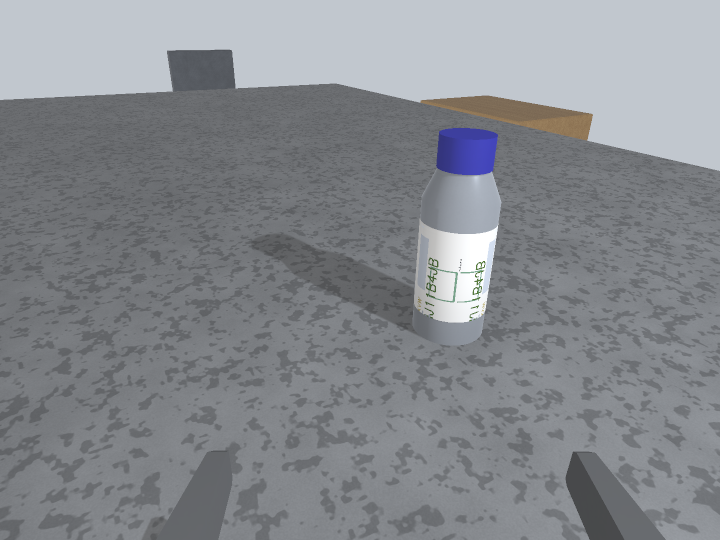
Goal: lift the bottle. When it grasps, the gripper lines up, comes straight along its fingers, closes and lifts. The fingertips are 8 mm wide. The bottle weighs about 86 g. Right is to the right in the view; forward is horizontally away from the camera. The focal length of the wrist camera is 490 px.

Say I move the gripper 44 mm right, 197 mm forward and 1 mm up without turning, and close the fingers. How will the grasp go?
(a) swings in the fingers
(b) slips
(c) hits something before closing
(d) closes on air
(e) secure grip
e

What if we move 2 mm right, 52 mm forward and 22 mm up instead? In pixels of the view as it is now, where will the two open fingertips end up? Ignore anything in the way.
[278, 218] and [511, 220]

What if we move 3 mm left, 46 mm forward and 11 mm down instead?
[265, 349] and [480, 350]

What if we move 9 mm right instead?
[288, 464] and [626, 465]
